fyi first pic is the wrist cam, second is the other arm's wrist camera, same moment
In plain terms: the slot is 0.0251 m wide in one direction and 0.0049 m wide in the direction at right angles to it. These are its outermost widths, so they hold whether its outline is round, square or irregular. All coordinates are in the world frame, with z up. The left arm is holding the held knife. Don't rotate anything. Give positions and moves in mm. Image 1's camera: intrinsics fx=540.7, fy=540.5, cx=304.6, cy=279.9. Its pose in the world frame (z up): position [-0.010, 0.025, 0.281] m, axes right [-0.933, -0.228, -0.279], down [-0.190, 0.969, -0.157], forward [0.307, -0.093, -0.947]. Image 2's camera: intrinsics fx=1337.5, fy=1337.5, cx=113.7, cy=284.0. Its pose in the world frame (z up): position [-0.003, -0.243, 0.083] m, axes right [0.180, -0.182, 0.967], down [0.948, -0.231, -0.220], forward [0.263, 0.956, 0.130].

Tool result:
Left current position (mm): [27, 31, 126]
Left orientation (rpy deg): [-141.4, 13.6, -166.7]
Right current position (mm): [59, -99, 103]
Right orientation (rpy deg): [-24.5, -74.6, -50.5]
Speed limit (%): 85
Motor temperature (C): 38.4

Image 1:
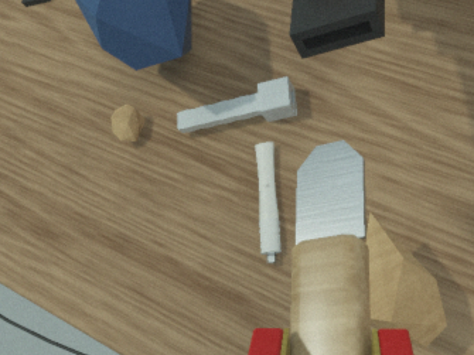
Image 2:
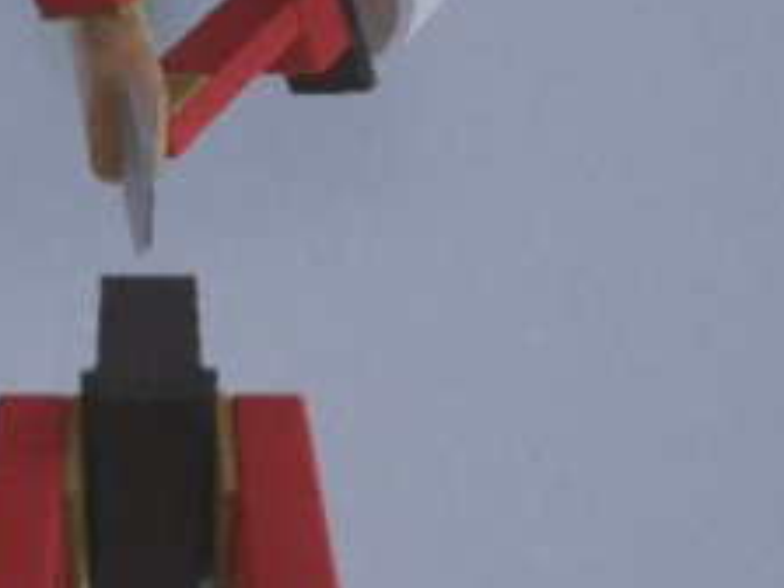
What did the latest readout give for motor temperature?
38.4 C
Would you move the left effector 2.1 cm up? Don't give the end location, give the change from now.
[0, 0, 21]
